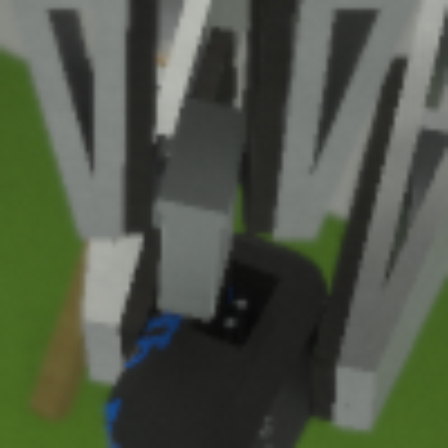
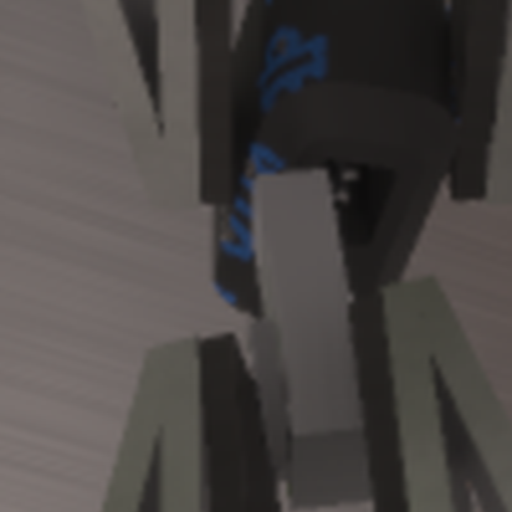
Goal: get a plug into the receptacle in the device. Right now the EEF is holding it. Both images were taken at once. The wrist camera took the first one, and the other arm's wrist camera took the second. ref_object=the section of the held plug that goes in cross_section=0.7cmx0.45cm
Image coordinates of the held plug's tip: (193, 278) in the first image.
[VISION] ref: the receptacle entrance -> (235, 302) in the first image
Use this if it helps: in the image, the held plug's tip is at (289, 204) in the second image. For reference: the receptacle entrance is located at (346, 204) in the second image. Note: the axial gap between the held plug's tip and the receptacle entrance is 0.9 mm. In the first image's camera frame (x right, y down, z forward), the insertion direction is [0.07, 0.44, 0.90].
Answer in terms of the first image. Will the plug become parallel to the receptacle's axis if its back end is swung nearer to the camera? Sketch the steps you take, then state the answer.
If it were straight, the plug would be seen about 34° from end-on
It's seen about 27° from end-on
Its back end leans 34 - 27 = 7° nearer to the camera, so its tip points further from the camera
Final answer: No
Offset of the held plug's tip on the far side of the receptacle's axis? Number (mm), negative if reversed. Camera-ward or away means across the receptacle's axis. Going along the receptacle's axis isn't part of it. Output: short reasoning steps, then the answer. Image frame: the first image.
The first image: tip at (193, 278), receptacle at (235, 302)
The second image: tip at (289, 204), receptacle at (346, 204)
Let g be the gap along the axis, d the offset away from the first image's camera, and s the offset to the right in the first image
s ≈ -3.1 mm
In the first image it looks 2.2 mm out along the axis: 0.54 g + 0.84 d + 0.02 s = 2.2
In the second image it looks -0.2 mm out along the axis: 0.75 g - 0.65 d - 0.16 s = -0.2
Solving: g = 0.9 mm, d = 2.1 mm
Final answer: 2.1
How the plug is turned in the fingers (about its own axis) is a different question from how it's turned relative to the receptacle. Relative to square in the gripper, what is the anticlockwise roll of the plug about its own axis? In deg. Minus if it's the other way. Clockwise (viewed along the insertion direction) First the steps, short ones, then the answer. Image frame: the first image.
Across its tip, its midline runs from (166, 272) to (221, 284)
Square in the fingers, that would run from (165, 278) to (222, 278)
So it's rolled about 14° clockwise
Final answer: -14
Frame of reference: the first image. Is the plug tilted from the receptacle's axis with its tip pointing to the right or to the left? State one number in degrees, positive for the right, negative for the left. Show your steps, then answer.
Tip at (193, 278)
10 mm back along its center line: (199, 216)
If it were straight, that would be at (186, 204)
The difference has a component of 12.2 px to the right
At about 13.36 px/mm, that's 12.2 / 13.36 = 0.9 mm
Its back end leans asin(0.9 / 10) = 5° that way, so its tip points to the left
Final answer: -5
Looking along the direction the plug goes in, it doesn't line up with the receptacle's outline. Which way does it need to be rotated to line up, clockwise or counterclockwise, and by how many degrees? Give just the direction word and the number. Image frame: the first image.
clockwise 13
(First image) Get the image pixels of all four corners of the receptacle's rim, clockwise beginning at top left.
(227, 257), (281, 277), (242, 349), (187, 328)
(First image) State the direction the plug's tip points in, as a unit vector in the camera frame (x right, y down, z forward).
[-0.03, 0.34, 0.94]
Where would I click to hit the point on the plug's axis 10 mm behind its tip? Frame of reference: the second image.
(312, 340)
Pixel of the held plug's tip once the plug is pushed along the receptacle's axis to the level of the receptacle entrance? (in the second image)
(288, 193)
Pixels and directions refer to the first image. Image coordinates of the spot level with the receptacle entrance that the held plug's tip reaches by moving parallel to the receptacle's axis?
(194, 284)
